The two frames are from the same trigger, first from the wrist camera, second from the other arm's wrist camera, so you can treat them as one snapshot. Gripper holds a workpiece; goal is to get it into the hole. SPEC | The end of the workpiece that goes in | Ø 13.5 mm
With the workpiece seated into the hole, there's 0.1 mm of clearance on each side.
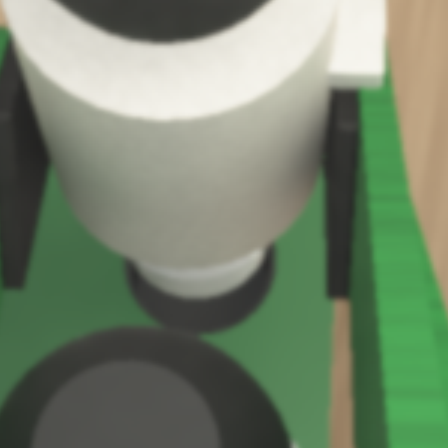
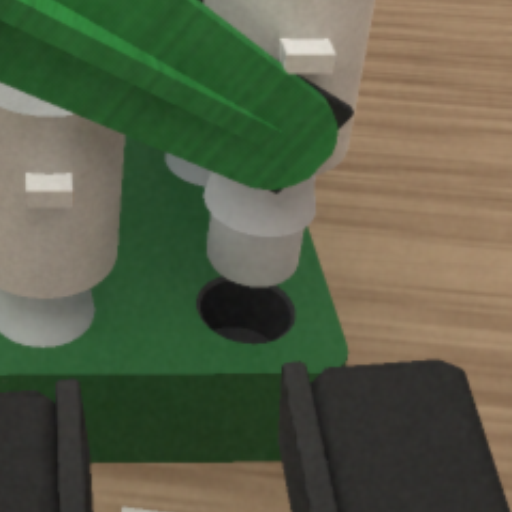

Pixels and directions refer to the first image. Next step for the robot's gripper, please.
It's lined up and straight, so push it straight in.
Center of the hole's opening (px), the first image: (200, 259)
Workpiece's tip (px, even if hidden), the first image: (197, 228)
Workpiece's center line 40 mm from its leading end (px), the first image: (179, 46)
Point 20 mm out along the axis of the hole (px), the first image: (193, 191)
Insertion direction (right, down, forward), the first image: [0.02, 0.42, 0.91]
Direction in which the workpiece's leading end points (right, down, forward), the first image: [0.02, 0.42, 0.91]
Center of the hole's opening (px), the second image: (245, 307)
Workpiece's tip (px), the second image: (251, 257)
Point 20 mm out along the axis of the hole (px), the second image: (259, 203)
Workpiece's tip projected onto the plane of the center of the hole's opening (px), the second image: (244, 307)
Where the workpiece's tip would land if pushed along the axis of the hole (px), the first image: (200, 261)

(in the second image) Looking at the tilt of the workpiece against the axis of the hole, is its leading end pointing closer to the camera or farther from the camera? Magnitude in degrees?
0°
